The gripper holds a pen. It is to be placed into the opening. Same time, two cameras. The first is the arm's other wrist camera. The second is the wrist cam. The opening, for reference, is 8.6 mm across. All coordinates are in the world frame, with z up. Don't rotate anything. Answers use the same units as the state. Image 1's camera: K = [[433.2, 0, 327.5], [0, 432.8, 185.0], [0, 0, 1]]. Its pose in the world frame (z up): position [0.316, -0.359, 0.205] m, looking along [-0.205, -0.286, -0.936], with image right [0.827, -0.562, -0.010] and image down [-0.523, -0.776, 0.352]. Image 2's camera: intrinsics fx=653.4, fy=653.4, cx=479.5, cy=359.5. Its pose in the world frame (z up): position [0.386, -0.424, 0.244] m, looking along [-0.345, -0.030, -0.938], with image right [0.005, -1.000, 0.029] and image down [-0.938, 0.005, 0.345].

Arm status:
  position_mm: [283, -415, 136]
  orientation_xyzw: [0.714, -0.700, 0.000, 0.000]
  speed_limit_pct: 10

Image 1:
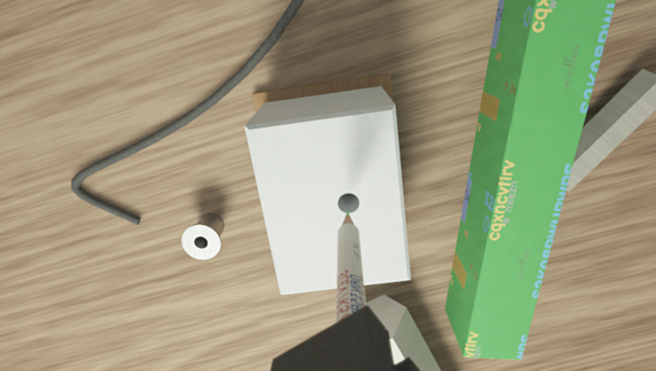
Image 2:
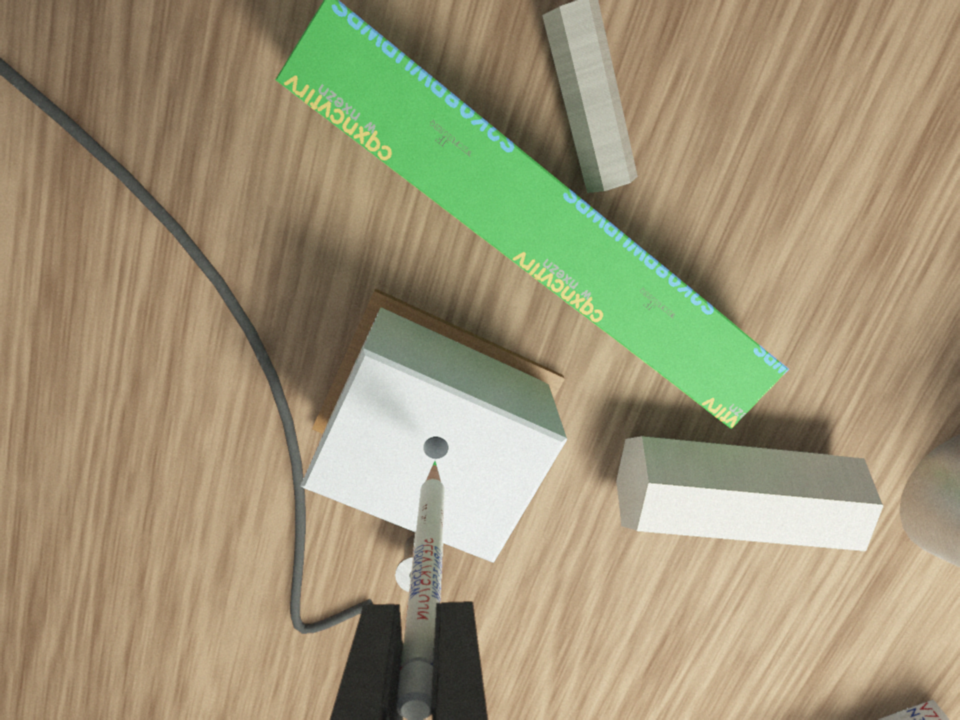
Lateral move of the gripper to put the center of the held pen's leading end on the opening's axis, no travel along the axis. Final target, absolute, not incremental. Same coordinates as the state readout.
[284, -415, 136]
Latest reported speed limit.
10%
